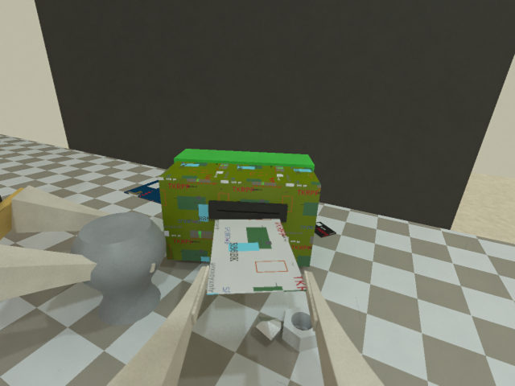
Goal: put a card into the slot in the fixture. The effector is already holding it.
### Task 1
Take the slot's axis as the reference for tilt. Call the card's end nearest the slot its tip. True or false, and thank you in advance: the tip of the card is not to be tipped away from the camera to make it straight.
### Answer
True

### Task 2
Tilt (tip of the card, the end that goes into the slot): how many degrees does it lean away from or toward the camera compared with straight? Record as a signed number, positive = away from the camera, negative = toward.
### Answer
2°

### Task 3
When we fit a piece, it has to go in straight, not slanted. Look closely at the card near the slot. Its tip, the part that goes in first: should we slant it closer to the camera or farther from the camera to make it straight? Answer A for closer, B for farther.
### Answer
A

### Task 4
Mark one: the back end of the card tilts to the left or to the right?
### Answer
right
